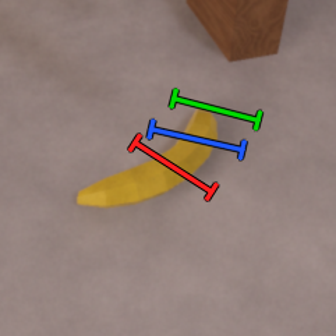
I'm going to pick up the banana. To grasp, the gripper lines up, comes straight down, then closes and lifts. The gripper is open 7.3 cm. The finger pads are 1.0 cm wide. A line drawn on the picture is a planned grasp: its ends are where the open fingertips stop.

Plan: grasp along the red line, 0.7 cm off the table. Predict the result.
It's held firmly, and lifts cleanly.
